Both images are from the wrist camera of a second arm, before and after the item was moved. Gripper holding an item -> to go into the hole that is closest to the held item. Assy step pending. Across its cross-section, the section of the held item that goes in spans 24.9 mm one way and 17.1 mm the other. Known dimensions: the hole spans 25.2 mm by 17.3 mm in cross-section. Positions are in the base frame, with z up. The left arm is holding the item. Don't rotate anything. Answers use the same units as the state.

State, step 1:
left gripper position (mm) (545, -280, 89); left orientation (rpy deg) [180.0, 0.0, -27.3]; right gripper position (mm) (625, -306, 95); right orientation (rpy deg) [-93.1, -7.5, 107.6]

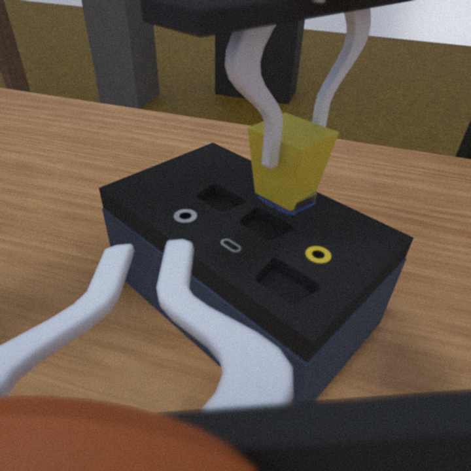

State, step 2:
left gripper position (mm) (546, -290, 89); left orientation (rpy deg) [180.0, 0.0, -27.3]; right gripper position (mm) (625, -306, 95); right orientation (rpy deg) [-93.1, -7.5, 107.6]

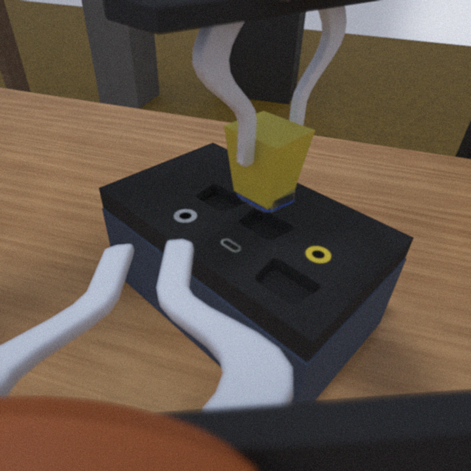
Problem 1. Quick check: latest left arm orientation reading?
[180.0, 0.0, -27.3]

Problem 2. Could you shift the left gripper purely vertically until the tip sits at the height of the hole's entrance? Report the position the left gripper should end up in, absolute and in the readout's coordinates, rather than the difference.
(546, -290, 79)
